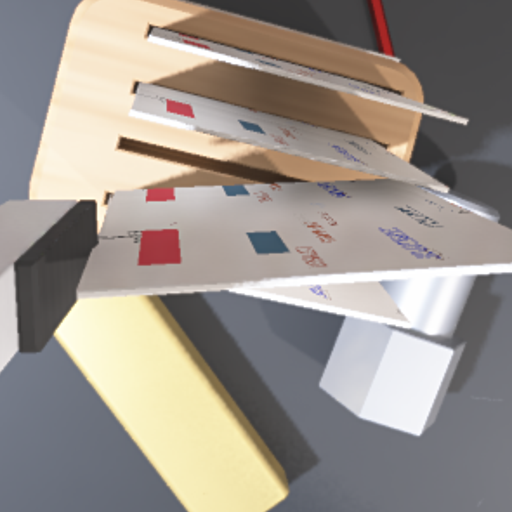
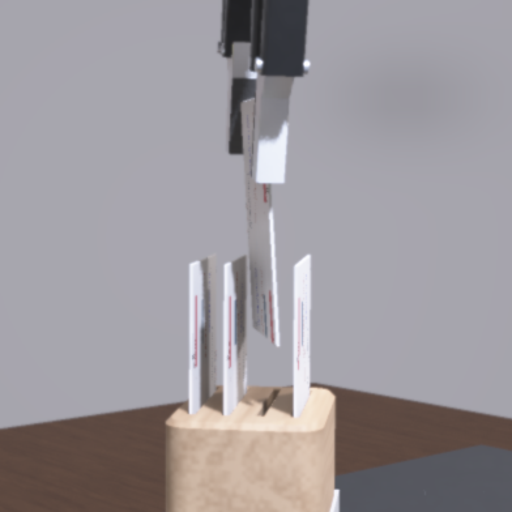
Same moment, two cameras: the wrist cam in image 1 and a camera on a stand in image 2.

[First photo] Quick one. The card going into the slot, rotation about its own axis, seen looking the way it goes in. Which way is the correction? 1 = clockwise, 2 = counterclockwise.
1
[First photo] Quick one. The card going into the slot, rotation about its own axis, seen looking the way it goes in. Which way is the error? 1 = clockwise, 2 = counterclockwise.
2
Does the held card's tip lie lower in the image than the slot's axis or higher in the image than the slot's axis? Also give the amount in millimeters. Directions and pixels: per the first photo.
1.4 mm higher
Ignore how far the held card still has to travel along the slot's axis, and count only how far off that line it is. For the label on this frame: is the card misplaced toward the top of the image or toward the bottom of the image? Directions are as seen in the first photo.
Top
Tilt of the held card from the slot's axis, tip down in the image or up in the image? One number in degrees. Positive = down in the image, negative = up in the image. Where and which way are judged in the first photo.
3
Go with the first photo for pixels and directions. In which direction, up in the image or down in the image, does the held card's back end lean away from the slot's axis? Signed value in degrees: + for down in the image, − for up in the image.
-3
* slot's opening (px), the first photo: x=249, y=173
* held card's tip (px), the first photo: x=261, y=186
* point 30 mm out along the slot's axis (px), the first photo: x=263, y=199
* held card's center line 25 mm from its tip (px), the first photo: x=275, y=203
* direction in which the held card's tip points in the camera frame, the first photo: [-0.21, -0.06, 0.98]
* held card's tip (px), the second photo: x=265, y=336
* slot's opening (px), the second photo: x=268, y=401
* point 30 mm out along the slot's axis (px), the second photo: x=269, y=319
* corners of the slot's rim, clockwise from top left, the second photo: x=273, y=388, x=280, y=388, x=263, y=416, x=255, y=415
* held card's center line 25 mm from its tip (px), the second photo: x=261, y=267
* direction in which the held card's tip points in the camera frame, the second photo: [0.06, 1.00, 0.06]
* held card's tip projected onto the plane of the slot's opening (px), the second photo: x=265, y=401
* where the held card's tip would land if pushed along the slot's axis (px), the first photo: x=250, y=167
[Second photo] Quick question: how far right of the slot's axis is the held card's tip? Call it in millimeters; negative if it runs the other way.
-1.4
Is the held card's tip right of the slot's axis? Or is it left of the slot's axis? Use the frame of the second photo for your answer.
left
